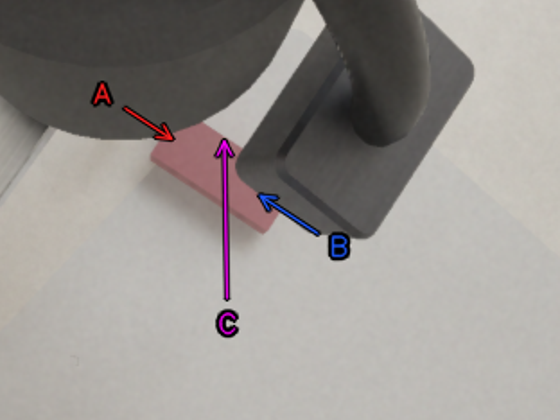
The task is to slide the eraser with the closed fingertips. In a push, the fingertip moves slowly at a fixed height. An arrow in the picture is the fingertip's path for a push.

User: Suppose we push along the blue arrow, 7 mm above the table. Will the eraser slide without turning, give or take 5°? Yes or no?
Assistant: Yes
